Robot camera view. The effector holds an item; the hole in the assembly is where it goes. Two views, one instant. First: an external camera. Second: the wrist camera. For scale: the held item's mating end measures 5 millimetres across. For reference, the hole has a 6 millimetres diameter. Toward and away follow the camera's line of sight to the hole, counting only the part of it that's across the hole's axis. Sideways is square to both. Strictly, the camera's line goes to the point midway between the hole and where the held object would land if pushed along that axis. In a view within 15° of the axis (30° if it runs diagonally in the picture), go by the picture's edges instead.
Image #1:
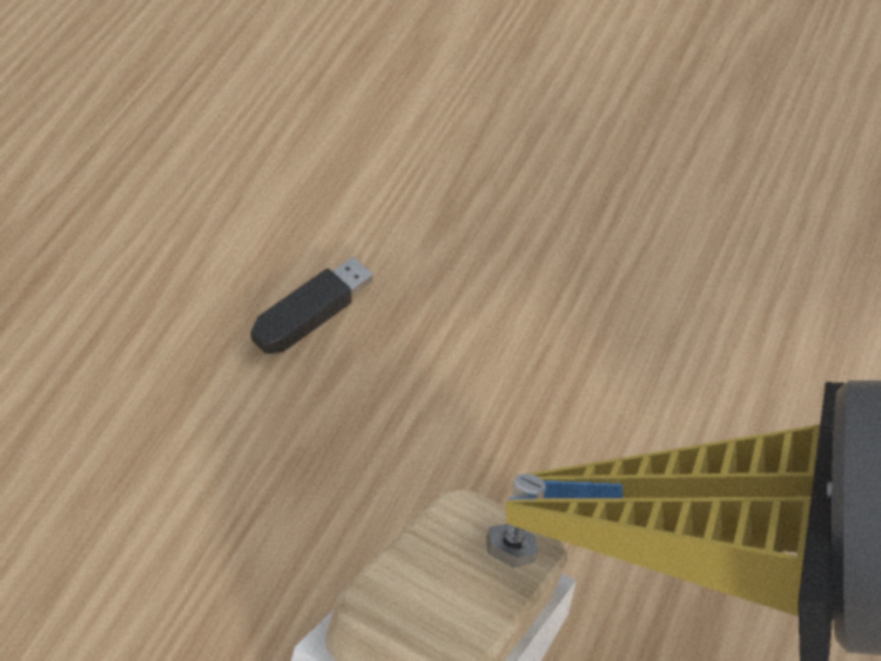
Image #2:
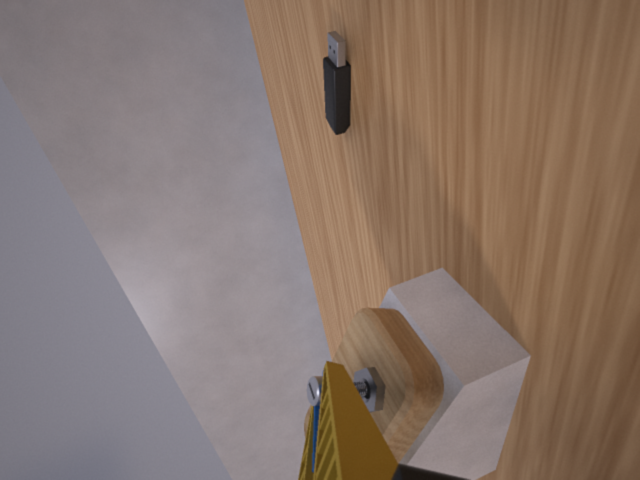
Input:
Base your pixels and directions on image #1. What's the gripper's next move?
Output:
Swing the item's back end 3 deg right, pivoting on its leading end. Move the item 0.5 mm towards the camera. Then push it straight in.
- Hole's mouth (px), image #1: [513, 540]
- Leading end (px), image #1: [513, 538]
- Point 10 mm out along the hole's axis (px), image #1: [523, 513]
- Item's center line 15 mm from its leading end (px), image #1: [526, 497]
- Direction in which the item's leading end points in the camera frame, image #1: [-0.22, 0.86, 0.46]
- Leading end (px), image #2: [363, 388]
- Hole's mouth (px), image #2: [363, 390]
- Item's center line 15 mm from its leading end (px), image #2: [326, 390]
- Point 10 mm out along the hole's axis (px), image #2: [340, 392]
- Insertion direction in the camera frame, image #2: [0.88, 0.11, 0.46]
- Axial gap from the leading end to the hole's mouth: 0.3 mm
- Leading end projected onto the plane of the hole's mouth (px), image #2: [363, 388]
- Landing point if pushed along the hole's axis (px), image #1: [513, 538]
